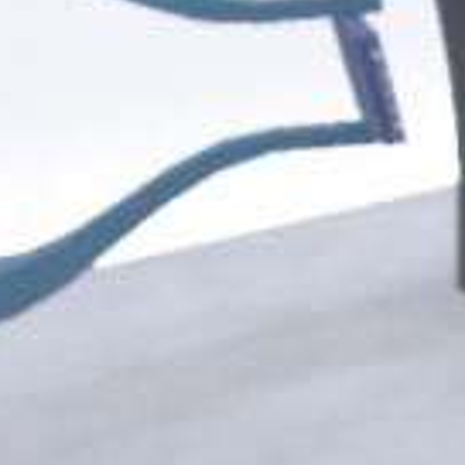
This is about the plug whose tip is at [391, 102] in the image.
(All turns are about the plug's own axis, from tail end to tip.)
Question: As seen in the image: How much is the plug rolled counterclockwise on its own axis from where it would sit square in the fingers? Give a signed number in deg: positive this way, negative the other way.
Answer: 10
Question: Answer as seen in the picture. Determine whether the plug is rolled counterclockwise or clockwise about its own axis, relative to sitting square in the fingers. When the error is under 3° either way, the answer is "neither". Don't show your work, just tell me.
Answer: counterclockwise
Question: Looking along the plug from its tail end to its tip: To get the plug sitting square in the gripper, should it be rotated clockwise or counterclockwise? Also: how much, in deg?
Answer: counterclockwise, 10°
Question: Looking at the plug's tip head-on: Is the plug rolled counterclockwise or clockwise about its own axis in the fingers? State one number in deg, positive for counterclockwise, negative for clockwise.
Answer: 10
